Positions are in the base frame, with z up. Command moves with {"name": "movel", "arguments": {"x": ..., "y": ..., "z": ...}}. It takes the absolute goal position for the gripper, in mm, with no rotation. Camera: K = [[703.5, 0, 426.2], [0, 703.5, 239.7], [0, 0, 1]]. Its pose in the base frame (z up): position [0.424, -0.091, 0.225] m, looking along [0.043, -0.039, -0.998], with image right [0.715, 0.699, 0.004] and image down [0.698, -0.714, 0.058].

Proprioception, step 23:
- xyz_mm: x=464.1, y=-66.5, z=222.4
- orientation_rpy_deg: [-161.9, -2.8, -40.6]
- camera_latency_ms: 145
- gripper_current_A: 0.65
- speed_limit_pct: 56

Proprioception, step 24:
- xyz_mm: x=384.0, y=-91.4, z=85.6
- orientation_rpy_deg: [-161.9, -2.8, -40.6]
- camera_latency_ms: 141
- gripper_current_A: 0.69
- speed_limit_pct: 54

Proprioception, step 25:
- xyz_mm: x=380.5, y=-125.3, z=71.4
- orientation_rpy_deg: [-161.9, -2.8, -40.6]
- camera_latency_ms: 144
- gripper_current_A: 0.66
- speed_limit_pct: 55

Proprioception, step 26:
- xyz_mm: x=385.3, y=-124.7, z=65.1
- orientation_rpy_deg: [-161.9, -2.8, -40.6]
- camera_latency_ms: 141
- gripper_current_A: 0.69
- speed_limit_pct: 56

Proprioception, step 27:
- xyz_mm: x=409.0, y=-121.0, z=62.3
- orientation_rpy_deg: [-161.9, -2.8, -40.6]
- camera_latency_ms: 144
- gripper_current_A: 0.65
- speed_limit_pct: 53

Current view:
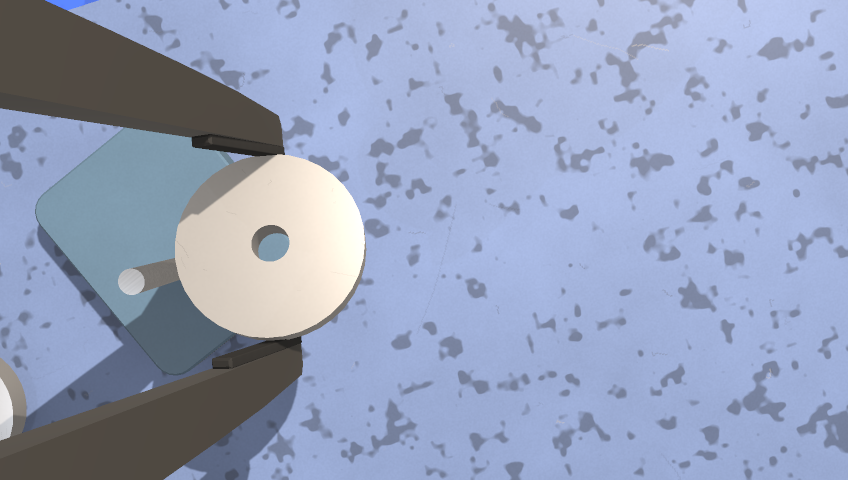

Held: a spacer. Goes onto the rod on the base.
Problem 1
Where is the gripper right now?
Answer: x=409.0, y=-121.0, z=62.3
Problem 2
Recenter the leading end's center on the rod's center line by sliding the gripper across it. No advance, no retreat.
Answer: {"name": "movel", "arguments": {"x": 387.1, "y": -154.7, "z": 62.3}}
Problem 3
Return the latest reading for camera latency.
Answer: 144 ms
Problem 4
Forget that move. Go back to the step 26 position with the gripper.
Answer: {"name": "movel", "arguments": {"x": 385.3, "y": -124.7, "z": 65.1}}
